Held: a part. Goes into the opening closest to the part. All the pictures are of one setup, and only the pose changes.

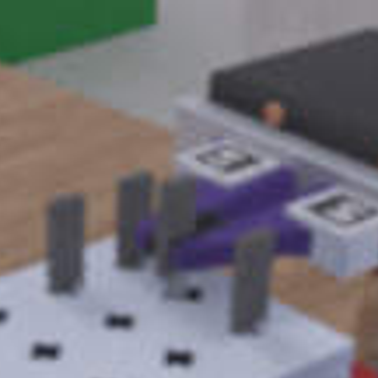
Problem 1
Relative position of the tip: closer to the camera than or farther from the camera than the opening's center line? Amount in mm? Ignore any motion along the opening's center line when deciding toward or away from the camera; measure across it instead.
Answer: 1.3 mm closer
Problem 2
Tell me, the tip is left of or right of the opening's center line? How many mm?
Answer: 3.3 mm left
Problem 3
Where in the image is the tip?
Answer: (171, 296)
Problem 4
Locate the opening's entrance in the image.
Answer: (187, 294)
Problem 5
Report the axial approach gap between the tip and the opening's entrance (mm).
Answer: 0.1

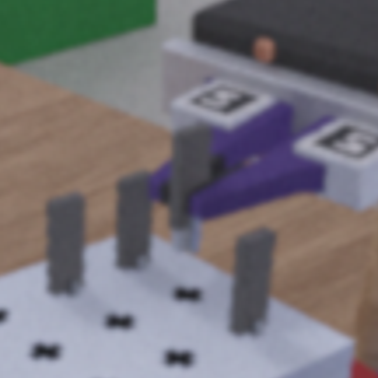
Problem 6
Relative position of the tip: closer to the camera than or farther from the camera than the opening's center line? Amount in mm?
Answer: 3.7 mm farther
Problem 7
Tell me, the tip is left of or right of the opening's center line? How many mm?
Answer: 1.0 mm left
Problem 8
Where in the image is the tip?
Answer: (185, 248)
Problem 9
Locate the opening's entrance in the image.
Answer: (187, 294)
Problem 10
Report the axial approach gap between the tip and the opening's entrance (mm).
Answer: 8.9

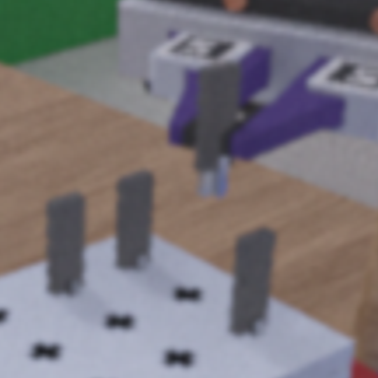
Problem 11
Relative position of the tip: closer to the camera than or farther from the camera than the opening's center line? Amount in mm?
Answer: 2.6 mm farther
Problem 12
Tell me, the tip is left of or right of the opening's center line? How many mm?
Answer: 3.5 mm right
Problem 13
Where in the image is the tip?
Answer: (211, 192)
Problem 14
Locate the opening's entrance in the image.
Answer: (187, 294)
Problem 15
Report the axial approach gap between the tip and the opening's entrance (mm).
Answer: 22.2

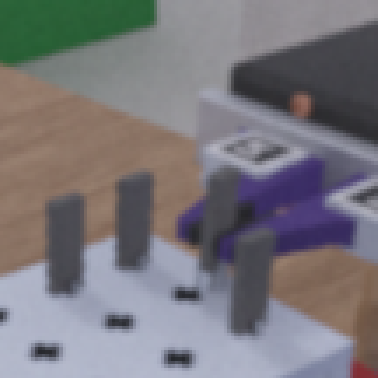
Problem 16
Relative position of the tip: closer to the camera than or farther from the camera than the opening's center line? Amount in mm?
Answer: 0.4 mm closer
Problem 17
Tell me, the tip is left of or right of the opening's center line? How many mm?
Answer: 4.7 mm right
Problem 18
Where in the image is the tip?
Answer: (210, 288)
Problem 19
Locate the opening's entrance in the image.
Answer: (187, 294)
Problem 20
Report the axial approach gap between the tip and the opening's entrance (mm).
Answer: 2.1

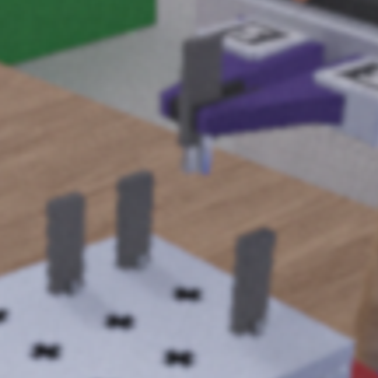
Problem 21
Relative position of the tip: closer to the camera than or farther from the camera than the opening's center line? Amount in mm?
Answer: 0.0 mm
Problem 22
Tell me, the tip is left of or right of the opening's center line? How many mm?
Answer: 0.0 mm
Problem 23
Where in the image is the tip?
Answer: (195, 168)
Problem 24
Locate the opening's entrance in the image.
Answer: (187, 294)
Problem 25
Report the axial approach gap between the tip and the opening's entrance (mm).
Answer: 28.1

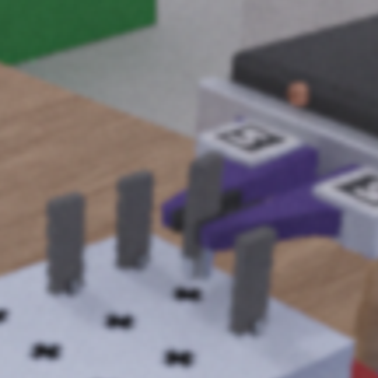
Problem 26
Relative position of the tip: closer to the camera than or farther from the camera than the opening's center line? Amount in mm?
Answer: 0.4 mm closer
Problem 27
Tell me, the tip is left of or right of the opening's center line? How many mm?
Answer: 1.4 mm right
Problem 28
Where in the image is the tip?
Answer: (195, 274)
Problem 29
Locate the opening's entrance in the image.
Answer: (187, 294)
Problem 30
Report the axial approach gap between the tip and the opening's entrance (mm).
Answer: 4.9
